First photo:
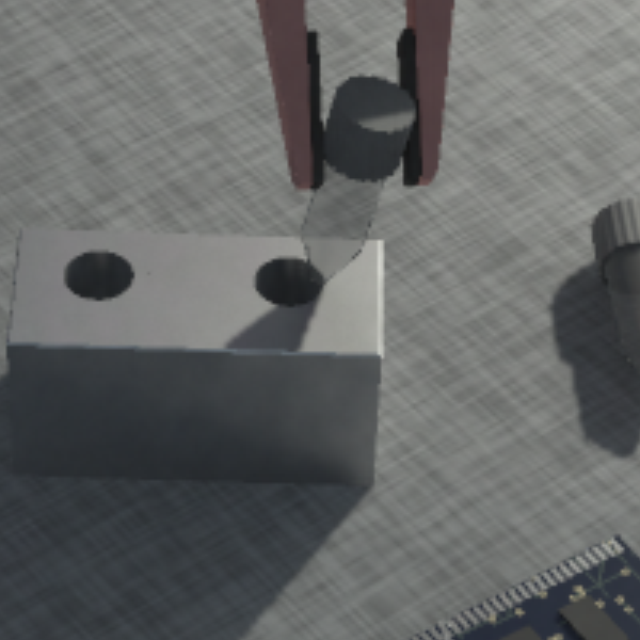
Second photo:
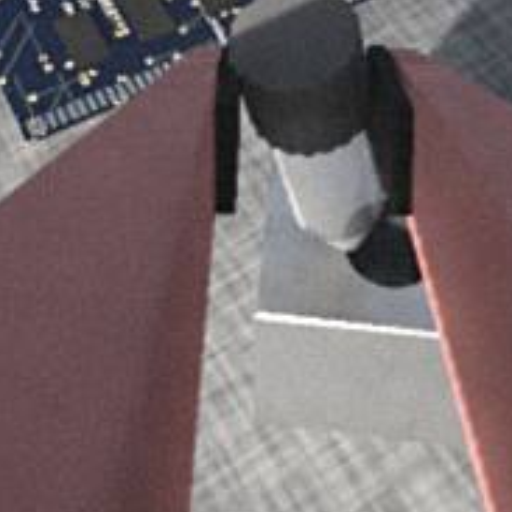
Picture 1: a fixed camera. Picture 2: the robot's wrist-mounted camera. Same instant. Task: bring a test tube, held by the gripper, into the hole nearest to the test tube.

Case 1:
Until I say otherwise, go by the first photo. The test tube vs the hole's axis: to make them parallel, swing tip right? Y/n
Yes

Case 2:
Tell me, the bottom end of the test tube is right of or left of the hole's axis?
Right

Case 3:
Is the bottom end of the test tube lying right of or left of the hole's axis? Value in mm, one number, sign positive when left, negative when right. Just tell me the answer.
-5.8
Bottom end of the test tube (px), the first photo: [319, 278]
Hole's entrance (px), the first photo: [289, 281]
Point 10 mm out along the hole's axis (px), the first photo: [290, 244]
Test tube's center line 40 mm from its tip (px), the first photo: [368, 126]
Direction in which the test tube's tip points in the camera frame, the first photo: [-0.24, 0.68, 0.69]
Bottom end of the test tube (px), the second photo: [349, 240]
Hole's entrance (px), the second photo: [391, 242]
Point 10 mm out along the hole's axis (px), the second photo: [397, 205]
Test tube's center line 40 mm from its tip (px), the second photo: [301, 67]
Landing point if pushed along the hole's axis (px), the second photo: [349, 242]
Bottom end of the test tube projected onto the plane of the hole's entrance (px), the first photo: [319, 280]
